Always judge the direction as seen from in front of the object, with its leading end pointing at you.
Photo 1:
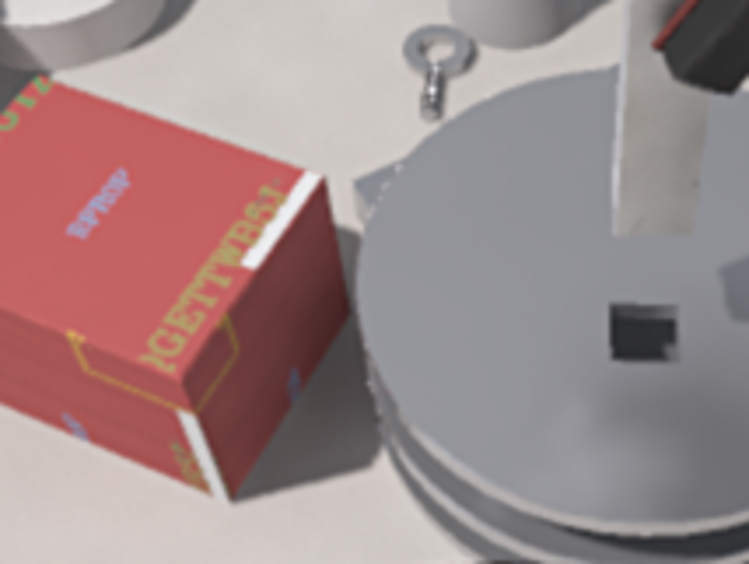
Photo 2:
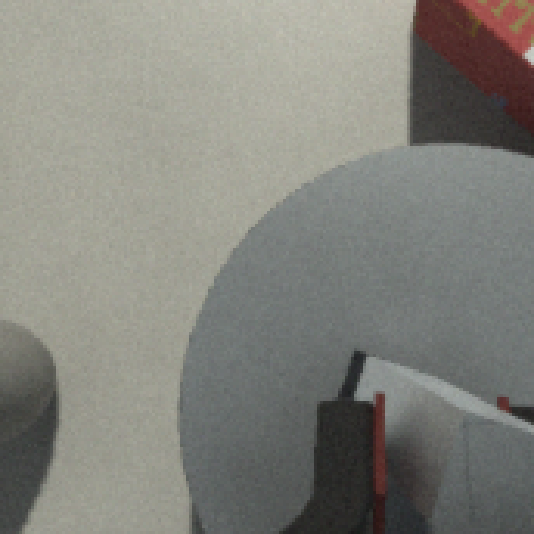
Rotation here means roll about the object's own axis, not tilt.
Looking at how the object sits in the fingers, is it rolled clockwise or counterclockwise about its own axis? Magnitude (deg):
counterclockwise, 17°
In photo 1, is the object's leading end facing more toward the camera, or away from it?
away
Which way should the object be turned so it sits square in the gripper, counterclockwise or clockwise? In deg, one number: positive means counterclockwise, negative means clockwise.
-17
